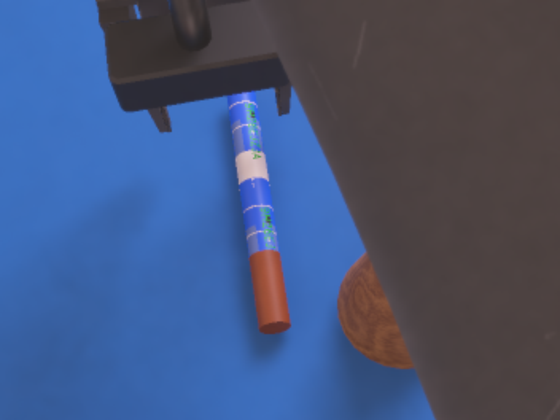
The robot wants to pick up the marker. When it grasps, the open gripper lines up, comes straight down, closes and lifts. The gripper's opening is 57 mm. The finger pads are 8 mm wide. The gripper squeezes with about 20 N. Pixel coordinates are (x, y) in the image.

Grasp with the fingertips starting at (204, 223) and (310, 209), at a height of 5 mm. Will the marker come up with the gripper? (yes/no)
yes
